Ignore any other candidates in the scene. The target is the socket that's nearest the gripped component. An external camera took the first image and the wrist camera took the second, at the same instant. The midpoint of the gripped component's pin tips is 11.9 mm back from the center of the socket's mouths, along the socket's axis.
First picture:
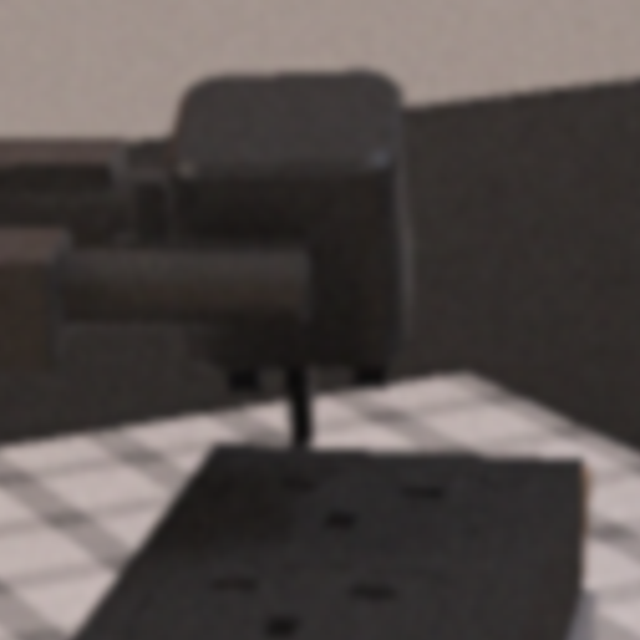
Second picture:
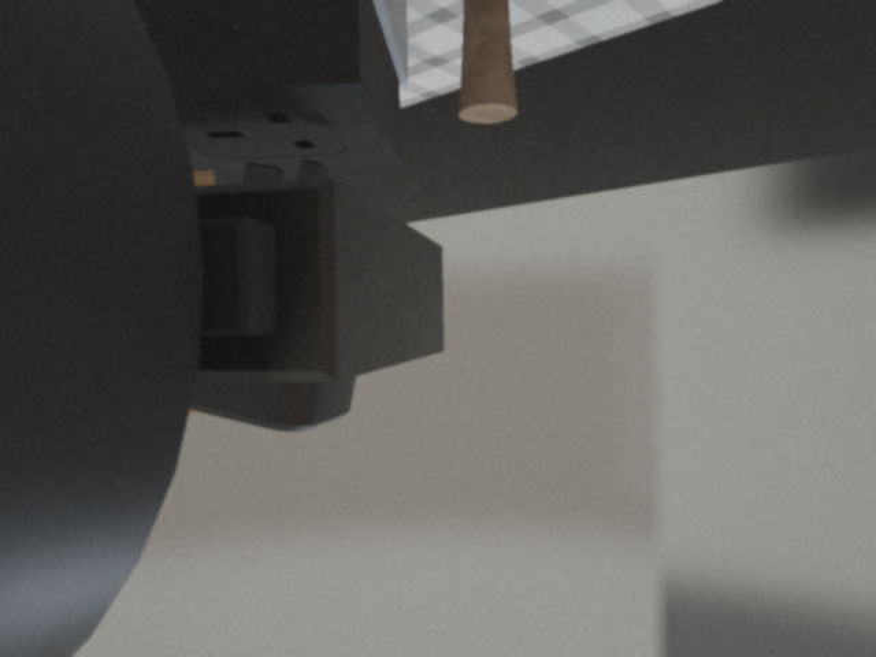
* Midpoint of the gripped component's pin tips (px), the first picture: (305, 414)
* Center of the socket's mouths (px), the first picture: (348, 506)
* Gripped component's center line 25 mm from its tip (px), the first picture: (296, 284)
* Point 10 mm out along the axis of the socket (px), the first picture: (347, 449)
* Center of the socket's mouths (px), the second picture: (254, 133)
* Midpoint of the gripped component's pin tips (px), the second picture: (294, 170)
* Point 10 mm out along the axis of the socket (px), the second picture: (254, 173)
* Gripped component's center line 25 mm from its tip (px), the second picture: (274, 276)
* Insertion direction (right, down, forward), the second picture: [-0.02, -1.00, -0.01]
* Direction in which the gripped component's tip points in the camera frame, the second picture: [0.19, -0.98, -0.02]
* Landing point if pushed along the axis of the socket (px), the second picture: (294, 119)
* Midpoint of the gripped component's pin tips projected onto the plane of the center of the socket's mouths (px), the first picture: (307, 479)

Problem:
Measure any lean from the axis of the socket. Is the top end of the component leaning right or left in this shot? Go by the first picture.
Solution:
Left.

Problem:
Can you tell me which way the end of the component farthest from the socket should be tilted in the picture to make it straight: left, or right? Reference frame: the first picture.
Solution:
Right

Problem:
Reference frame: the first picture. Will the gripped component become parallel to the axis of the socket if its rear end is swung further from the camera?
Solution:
Yes

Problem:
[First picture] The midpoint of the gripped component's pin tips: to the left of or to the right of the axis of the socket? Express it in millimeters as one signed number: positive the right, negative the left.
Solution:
-7.0

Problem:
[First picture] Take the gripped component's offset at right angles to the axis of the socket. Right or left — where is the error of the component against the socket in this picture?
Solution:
Left

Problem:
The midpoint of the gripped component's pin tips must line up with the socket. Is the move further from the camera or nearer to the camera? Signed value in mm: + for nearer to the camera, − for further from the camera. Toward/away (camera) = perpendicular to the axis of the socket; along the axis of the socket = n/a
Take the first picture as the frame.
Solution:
14.6

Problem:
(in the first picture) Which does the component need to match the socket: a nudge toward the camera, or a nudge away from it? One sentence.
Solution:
It needs a nudge toward the camera.

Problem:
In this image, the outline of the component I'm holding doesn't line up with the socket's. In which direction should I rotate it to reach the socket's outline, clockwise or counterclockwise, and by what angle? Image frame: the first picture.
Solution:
Clockwise, 7°.

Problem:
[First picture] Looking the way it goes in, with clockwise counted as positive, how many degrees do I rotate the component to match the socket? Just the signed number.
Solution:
+7

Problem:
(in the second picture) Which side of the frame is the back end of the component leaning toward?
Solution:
Left

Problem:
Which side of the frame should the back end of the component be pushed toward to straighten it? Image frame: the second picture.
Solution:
Right

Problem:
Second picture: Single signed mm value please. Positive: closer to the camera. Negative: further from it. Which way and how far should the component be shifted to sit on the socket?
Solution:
-13.1
